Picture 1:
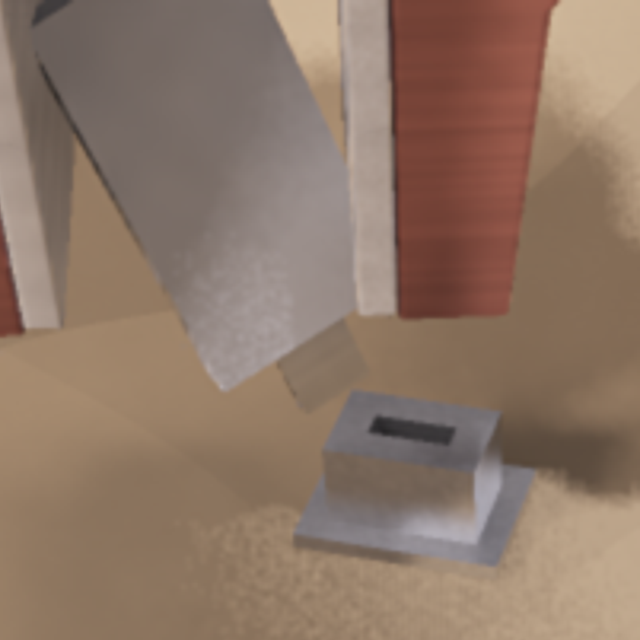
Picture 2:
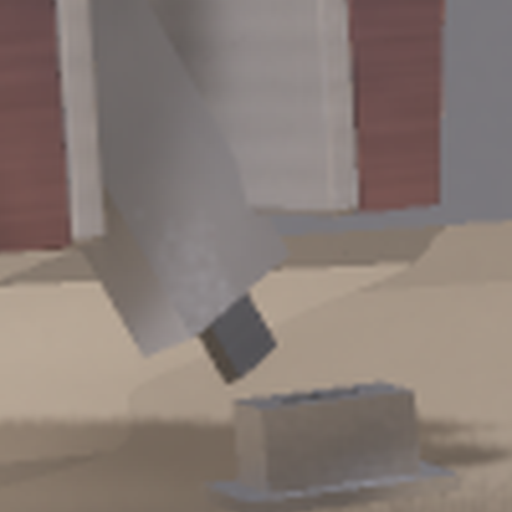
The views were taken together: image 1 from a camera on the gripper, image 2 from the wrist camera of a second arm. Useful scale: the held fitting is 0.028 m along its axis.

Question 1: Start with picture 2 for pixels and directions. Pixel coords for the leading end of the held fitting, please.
[252, 365]
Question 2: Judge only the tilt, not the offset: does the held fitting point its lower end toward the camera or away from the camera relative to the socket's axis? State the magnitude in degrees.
5 degrees away
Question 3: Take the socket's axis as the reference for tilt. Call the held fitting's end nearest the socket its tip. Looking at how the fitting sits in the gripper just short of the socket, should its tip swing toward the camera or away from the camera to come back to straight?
Its tip should swing 5° toward the camera.
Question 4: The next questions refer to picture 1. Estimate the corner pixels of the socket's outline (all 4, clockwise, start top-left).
[375, 415], [457, 427], [449, 445], [367, 433]
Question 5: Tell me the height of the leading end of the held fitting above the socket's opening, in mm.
3
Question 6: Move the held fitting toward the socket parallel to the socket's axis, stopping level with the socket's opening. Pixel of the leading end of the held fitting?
[339, 427]
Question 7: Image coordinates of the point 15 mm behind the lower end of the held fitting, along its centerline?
[225, 176]
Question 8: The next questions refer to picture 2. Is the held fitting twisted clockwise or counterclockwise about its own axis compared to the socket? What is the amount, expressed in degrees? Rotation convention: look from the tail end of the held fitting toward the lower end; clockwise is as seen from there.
39 degrees counterclockwise
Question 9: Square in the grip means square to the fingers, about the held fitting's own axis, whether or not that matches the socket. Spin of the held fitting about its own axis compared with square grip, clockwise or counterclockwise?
Counterclockwise
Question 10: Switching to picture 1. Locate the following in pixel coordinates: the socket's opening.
[412, 430]
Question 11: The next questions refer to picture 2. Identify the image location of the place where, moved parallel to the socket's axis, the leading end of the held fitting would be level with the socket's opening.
[256, 405]
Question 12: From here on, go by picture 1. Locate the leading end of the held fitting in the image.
[336, 392]
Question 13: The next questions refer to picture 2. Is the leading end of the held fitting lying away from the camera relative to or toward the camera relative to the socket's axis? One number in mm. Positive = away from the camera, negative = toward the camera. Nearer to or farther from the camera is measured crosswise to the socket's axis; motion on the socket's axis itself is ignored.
-2
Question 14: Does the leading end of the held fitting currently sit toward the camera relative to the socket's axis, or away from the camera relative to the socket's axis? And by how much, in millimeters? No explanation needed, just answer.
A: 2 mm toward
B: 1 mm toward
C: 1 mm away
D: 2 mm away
A
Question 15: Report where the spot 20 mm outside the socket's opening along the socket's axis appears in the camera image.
[297, 100]
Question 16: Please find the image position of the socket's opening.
[323, 395]
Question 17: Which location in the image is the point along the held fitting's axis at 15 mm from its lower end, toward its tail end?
[141, 170]
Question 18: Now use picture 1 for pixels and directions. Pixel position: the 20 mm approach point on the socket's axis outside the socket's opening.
[396, 136]
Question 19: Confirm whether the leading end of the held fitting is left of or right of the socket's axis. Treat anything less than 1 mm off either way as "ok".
Left
